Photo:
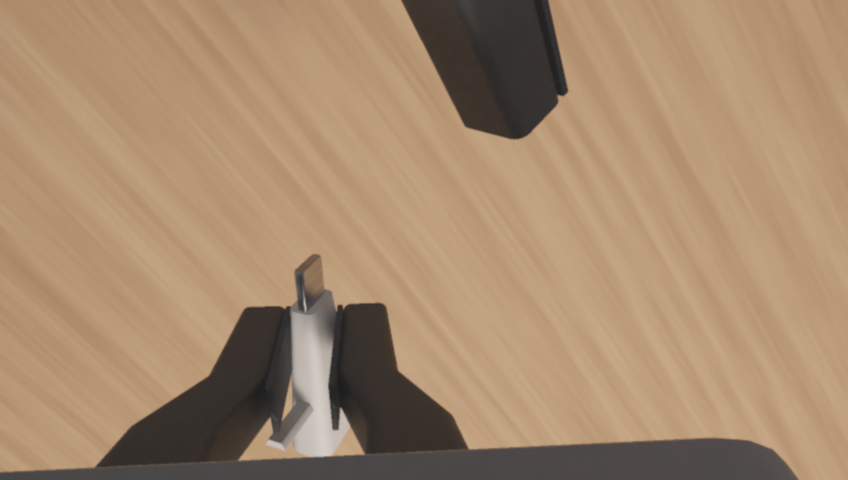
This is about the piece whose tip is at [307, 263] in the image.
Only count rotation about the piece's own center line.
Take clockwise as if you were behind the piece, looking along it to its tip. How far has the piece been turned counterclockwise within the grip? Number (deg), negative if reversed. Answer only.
+24
